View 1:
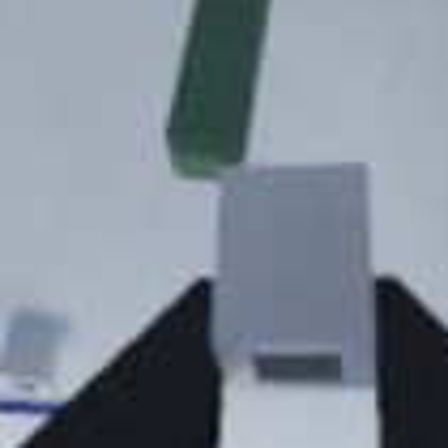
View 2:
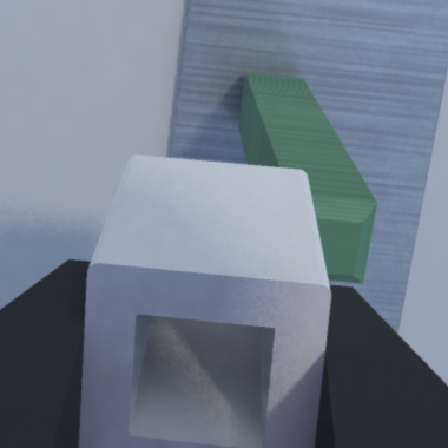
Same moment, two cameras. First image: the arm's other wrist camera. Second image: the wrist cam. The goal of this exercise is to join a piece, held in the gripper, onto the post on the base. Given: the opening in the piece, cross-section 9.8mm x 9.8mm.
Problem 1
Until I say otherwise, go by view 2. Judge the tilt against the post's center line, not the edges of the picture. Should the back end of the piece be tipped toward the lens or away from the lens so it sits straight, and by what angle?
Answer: Away from the lens, 2°
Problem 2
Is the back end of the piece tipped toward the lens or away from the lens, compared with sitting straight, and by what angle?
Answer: Toward the lens, 2°
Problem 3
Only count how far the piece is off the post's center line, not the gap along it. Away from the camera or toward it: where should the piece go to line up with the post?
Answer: Away from it
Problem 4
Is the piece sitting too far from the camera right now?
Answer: No
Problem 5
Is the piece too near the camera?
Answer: Yes
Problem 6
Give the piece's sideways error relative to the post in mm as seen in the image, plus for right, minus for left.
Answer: -11.2 mm
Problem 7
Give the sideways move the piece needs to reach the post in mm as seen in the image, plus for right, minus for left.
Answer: +11.2 mm
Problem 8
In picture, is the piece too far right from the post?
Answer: No
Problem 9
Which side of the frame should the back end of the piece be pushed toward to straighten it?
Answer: Right
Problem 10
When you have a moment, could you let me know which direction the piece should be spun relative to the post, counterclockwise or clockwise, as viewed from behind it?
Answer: Clockwise
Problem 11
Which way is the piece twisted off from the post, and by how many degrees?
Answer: Counterclockwise, 3°
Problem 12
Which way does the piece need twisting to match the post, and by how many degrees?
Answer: Clockwise, 3°
